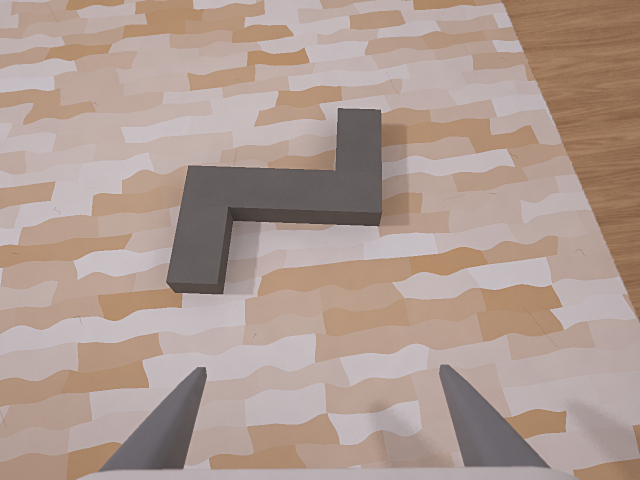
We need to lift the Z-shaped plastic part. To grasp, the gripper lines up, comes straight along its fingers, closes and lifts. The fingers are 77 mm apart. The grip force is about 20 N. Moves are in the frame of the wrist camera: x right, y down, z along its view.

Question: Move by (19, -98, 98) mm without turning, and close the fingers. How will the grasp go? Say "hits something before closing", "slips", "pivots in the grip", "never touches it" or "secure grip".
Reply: secure grip
